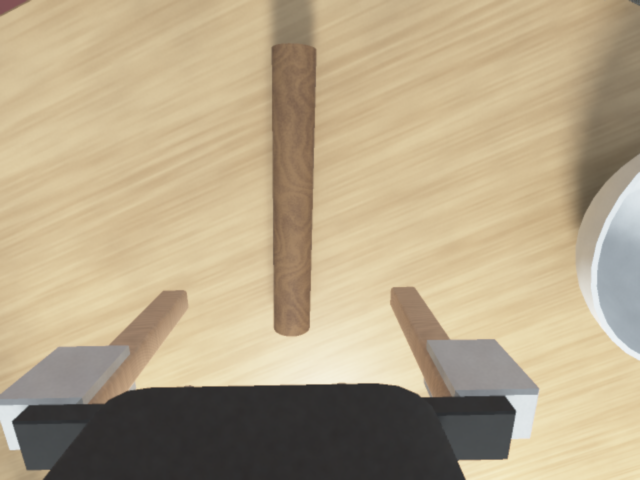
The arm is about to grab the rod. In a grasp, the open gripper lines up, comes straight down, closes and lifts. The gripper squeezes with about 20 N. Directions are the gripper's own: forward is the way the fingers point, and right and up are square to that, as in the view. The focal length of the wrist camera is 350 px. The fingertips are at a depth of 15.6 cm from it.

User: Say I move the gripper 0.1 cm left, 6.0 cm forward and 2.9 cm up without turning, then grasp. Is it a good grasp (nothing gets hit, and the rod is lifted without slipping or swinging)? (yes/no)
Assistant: no
